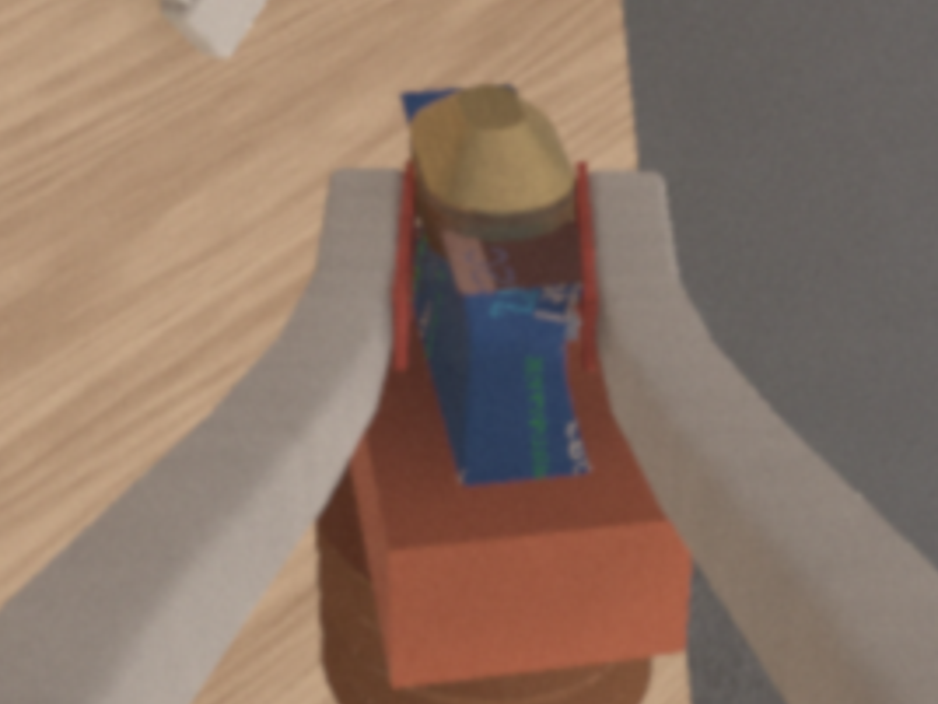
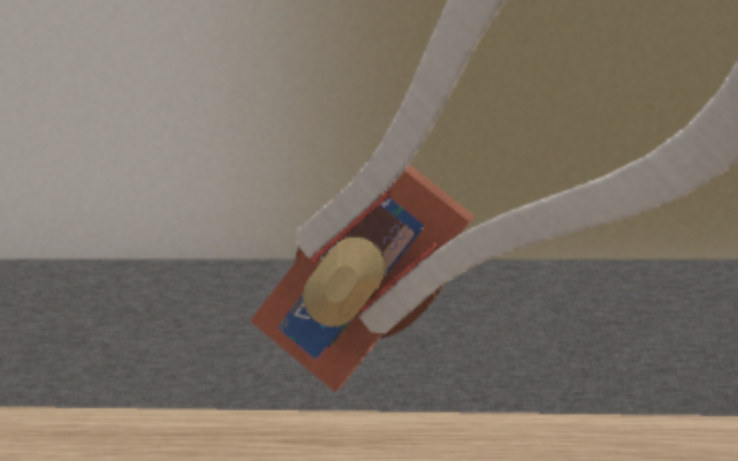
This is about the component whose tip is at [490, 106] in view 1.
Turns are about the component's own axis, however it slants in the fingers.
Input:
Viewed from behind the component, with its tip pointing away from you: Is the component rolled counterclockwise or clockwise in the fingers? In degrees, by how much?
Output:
11 degrees clockwise
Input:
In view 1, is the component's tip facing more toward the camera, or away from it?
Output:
Toward
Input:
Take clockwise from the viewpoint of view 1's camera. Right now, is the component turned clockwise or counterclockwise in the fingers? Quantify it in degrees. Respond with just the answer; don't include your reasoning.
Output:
11 degrees counterclockwise
